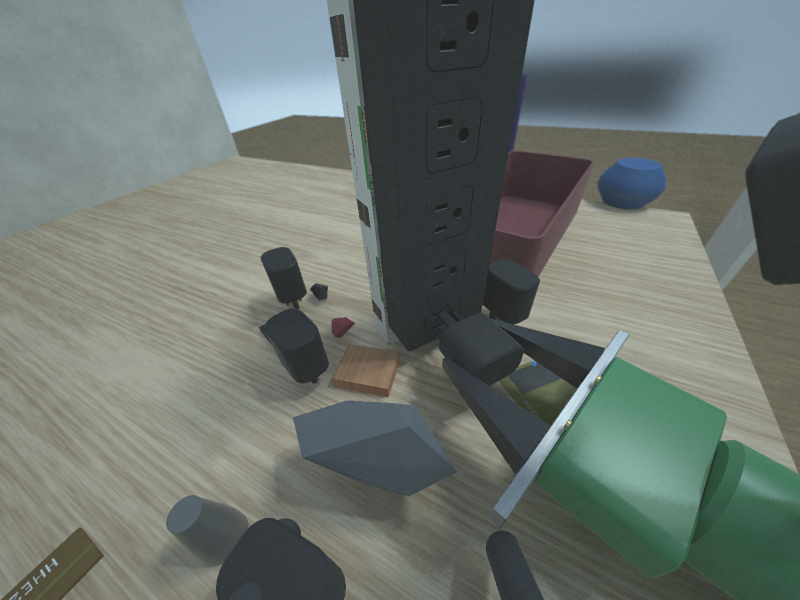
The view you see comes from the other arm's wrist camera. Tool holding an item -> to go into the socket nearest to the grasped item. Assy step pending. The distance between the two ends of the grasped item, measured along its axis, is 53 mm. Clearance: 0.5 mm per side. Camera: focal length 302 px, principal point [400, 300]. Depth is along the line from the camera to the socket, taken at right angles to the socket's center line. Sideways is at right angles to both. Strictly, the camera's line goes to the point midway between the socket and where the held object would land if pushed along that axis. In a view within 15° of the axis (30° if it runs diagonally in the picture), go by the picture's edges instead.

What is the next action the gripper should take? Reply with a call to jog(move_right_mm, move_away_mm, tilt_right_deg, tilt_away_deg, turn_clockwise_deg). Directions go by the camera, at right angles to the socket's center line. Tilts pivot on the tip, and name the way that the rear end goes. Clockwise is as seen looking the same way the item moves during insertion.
jog(-2.3, 0.9, 1, 2, 0)

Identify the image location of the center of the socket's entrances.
[443, 317]

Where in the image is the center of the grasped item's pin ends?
[446, 316]

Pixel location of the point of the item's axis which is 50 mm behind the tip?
[495, 366]

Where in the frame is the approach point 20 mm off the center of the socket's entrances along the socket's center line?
[460, 335]

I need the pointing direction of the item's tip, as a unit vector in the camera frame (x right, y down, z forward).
[-0.47, -0.55, 0.70]

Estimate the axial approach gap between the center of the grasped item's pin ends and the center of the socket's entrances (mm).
2.0 mm

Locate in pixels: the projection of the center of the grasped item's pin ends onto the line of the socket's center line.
[444, 319]

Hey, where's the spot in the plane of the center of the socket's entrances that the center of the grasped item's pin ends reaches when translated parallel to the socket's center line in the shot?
[445, 315]
